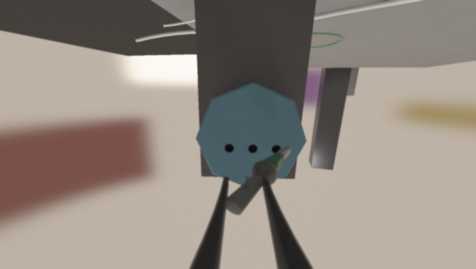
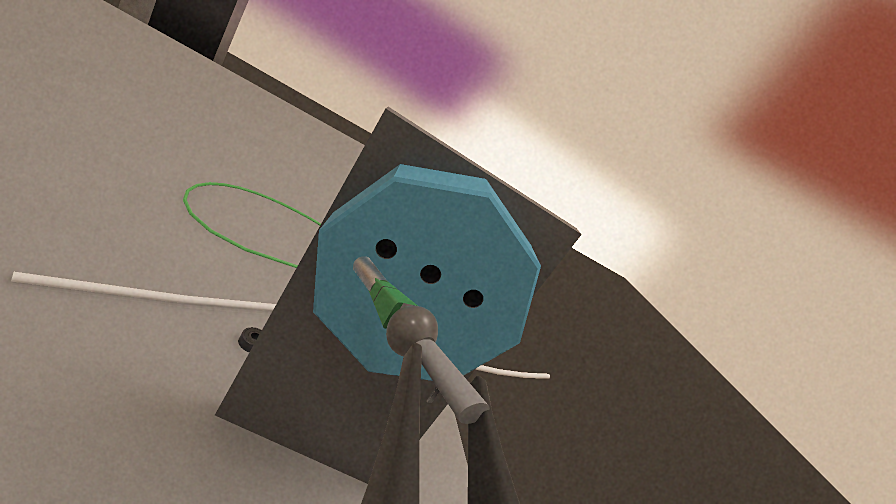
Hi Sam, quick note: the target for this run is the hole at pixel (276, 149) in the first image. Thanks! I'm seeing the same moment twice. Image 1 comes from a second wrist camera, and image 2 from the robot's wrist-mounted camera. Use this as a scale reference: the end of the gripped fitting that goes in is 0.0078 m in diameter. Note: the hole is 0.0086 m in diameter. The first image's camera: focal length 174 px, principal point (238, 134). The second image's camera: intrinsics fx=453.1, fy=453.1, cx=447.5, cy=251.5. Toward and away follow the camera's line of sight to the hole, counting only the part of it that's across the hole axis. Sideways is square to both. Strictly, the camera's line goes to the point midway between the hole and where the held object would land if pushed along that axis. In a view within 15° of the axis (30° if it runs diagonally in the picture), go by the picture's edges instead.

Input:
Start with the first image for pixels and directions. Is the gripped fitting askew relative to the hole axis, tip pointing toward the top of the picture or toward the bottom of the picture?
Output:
up
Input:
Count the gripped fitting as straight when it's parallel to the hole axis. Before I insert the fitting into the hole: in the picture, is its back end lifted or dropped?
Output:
Dropped
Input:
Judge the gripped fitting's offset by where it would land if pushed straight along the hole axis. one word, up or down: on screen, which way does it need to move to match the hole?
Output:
down
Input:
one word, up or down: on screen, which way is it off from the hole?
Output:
up
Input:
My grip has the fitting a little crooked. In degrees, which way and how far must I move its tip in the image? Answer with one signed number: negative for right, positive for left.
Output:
34°
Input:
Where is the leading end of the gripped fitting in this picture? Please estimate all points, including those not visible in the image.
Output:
(287, 149)
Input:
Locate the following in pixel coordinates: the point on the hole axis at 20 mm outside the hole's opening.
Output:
(281, 157)
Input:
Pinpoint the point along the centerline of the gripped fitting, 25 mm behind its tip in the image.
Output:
(275, 161)
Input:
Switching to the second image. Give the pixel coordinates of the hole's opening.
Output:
(386, 249)
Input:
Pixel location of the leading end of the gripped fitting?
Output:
(361, 264)
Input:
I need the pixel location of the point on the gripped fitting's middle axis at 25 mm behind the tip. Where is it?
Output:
(389, 300)
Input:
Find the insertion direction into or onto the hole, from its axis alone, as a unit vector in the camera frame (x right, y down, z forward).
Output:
[0.00, -0.37, 0.93]
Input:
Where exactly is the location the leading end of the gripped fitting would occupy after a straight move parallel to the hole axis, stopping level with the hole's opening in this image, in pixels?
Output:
(367, 251)
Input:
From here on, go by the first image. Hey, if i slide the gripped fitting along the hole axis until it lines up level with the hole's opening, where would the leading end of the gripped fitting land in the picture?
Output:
(283, 144)
